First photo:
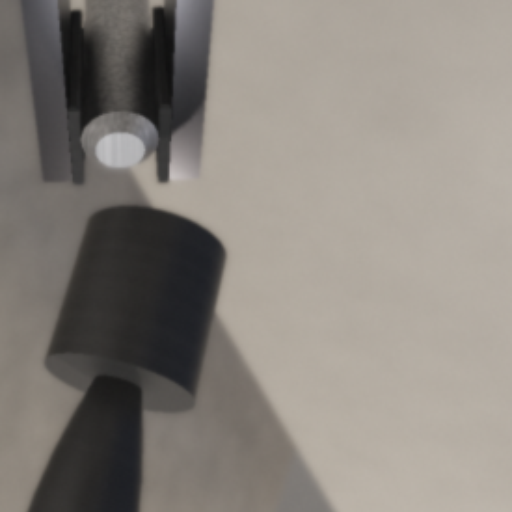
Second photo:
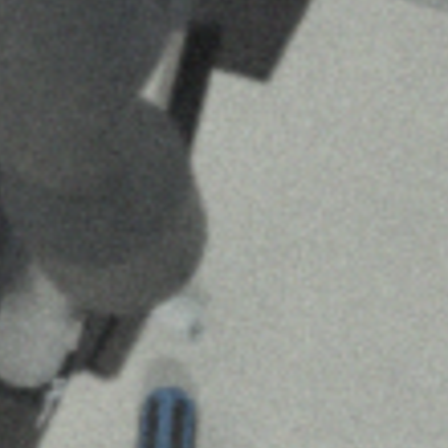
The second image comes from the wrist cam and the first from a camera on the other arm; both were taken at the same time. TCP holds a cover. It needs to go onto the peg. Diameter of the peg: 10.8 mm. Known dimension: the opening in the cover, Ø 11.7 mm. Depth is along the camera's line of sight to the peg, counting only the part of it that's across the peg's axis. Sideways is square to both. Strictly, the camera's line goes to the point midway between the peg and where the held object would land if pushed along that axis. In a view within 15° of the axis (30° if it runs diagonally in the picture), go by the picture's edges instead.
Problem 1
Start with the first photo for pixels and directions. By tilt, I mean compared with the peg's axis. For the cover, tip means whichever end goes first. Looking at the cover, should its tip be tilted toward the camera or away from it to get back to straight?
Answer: away
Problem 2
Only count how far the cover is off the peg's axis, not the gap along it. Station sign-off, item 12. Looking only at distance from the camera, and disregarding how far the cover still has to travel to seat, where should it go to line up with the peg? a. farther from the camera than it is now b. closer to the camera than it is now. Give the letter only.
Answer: b
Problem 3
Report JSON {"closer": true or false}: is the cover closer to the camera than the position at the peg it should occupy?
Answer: {"closer": false}
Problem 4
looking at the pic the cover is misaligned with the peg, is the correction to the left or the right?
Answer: to the left
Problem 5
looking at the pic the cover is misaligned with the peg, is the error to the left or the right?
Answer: to the right
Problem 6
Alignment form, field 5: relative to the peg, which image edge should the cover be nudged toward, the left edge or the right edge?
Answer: Left edge
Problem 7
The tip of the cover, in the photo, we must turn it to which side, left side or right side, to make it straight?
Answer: left
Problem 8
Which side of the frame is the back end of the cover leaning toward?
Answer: Left
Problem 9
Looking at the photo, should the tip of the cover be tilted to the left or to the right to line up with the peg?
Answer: To the left.
